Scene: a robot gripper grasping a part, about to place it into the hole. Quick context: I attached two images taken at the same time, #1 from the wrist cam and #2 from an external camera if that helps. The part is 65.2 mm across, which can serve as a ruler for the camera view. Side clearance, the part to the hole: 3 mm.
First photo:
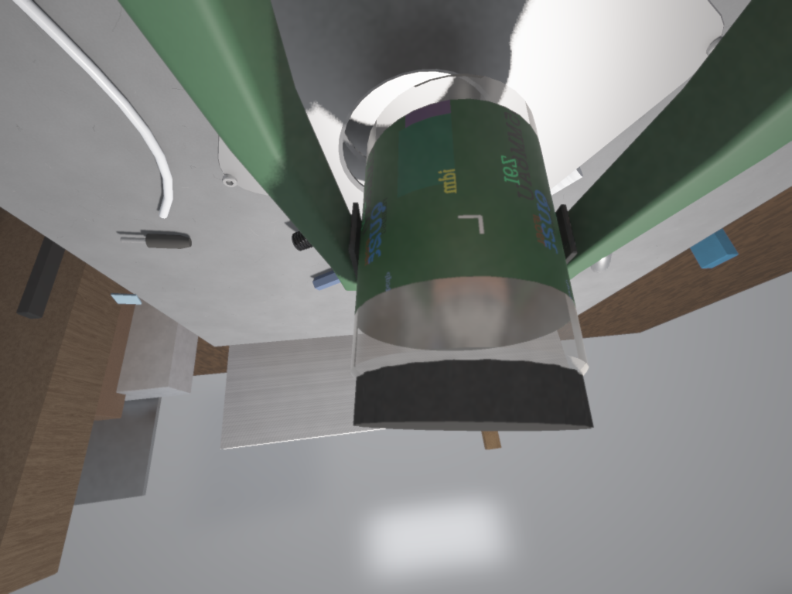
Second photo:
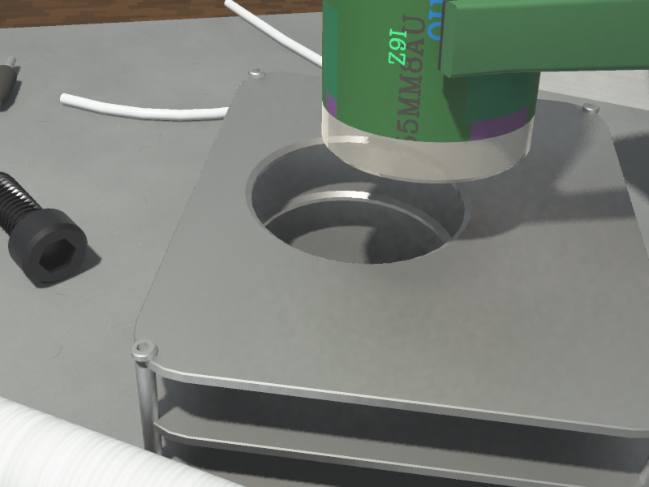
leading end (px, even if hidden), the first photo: (448, 154)
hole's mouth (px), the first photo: (418, 151)
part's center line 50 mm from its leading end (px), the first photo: (455, 262)
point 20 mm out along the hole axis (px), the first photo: (424, 183)
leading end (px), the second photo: (424, 140)
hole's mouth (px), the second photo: (358, 193)
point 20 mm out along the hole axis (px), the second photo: (363, 141)
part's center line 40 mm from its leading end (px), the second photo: (434, 14)
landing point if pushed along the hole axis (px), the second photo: (416, 198)
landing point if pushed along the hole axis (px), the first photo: (439, 116)
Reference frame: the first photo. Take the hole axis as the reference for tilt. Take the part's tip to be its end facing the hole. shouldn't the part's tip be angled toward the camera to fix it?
yes
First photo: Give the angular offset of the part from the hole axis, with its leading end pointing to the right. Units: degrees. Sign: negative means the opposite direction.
+8
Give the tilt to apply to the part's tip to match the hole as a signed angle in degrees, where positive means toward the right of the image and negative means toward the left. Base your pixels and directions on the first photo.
-8°
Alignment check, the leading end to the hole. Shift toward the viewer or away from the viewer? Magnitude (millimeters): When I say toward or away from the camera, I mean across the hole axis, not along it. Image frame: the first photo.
away, 14.6 mm
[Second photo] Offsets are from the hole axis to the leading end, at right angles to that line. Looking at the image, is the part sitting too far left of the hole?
No
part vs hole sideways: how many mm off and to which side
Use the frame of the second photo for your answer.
19.2 mm, right
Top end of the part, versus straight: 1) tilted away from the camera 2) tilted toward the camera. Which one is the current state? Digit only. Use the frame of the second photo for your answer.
1
